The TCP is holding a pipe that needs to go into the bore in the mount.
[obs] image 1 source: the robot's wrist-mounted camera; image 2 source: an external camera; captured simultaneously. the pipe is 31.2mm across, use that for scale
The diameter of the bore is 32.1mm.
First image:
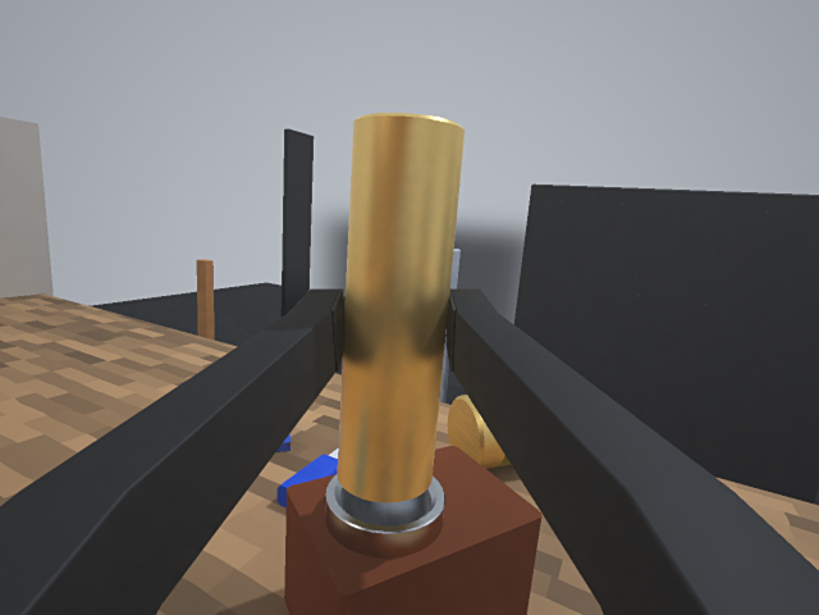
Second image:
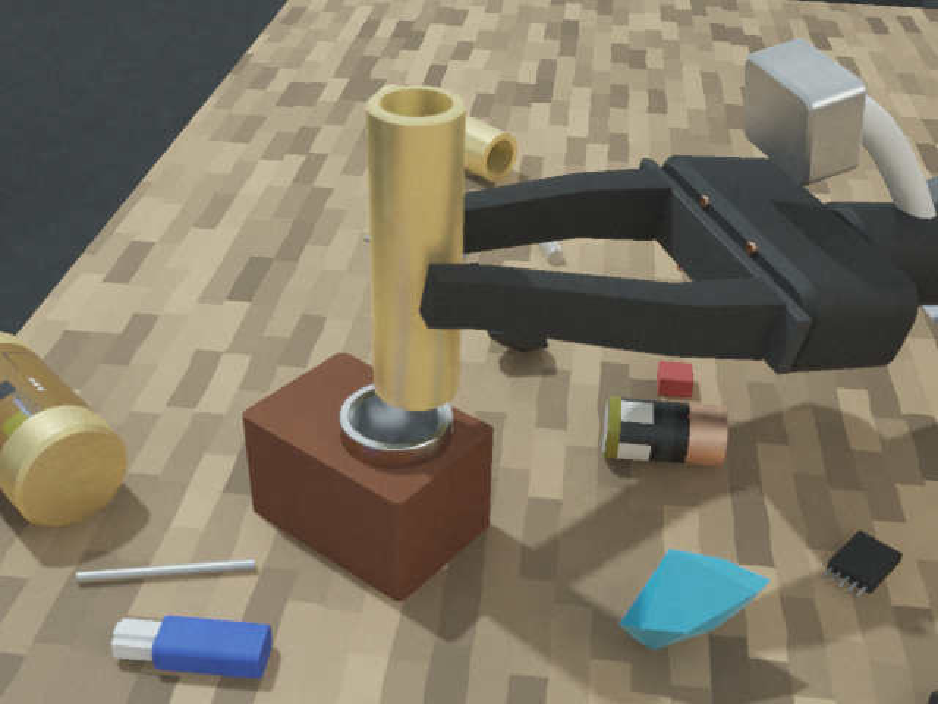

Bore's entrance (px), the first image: (386, 491)
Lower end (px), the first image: (385, 472)
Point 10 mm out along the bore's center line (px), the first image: (388, 465)
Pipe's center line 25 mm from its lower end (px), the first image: (390, 401)
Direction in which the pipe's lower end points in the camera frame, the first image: [-0.07, 0.98, 0.20]
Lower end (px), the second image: (416, 384)
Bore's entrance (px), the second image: (396, 413)
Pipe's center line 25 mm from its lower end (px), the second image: (416, 327)
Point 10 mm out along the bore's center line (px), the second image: (395, 391)
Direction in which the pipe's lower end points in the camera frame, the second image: [-0.02, 0.83, 0.56]
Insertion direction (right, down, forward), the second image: [-0.02, 0.83, 0.56]
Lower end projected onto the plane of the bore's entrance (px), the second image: (416, 410)
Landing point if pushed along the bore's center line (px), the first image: (382, 504)
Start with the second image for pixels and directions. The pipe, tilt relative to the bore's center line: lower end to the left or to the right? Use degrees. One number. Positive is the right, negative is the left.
0
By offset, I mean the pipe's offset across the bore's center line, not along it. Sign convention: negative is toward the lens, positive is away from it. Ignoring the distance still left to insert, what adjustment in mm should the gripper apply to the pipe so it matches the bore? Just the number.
-2
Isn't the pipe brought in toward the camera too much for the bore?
No
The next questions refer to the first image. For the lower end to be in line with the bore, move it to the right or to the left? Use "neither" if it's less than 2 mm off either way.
neither
